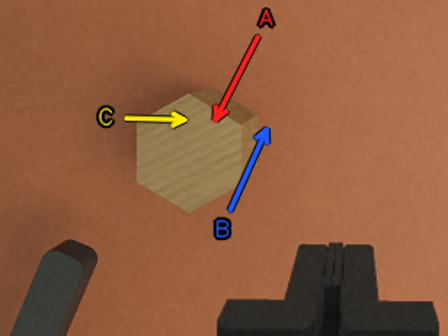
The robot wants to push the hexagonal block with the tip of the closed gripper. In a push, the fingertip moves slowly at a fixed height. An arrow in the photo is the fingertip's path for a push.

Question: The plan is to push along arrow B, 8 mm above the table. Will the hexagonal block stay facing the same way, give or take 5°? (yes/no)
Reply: no
